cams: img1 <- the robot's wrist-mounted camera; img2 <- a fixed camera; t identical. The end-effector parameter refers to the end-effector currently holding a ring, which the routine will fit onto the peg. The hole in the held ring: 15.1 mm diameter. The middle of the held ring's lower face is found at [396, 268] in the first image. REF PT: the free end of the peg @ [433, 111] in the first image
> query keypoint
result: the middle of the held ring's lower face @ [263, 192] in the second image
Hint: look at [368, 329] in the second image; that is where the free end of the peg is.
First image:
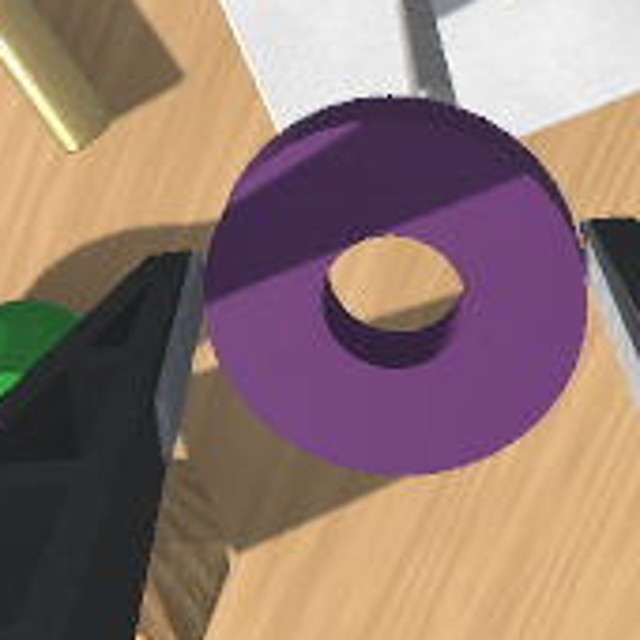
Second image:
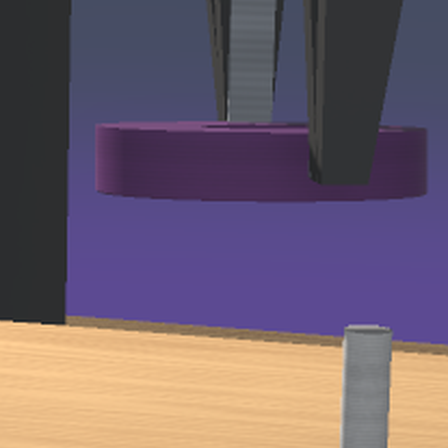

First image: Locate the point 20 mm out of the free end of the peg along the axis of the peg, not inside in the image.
[445, 171]
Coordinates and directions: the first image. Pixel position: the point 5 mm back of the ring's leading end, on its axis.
[394, 289]
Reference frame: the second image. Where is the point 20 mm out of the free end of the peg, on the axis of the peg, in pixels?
[374, 169]
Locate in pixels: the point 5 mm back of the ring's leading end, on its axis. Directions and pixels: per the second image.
[263, 151]
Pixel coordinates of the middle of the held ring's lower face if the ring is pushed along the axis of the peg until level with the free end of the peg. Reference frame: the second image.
[259, 321]
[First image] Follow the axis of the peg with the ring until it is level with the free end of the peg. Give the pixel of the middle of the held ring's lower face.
[391, 212]
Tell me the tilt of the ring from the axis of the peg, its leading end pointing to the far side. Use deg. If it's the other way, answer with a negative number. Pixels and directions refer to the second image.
-5
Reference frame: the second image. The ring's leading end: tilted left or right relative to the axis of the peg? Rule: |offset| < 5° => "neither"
neither
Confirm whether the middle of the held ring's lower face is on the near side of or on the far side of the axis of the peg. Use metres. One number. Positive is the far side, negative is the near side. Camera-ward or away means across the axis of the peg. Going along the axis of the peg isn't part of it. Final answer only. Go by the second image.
0.0025
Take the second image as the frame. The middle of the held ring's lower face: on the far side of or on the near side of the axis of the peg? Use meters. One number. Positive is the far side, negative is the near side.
0.0025
